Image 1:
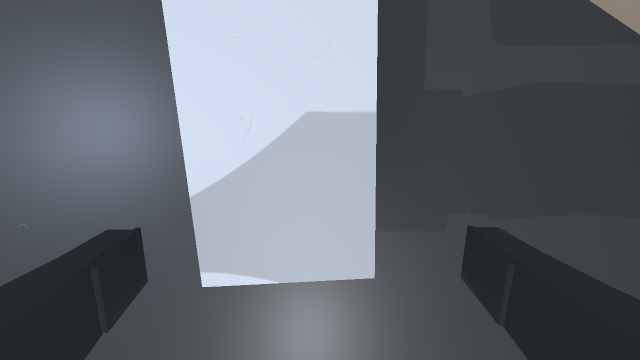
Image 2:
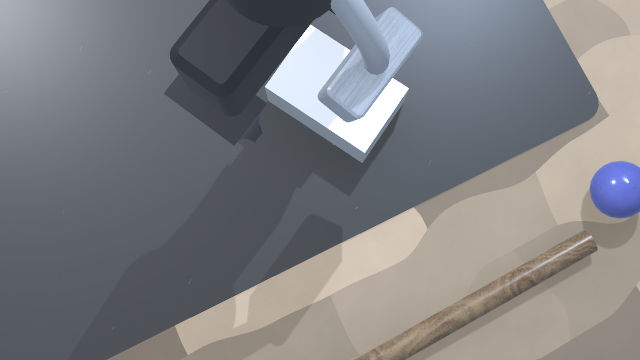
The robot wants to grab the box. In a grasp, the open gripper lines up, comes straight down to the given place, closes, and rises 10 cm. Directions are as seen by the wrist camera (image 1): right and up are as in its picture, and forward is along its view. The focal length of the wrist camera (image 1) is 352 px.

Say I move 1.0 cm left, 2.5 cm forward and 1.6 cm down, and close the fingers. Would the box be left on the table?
Yes

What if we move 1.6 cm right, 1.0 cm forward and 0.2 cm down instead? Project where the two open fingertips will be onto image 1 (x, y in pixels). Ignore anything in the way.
(211, 253) and (500, 251)
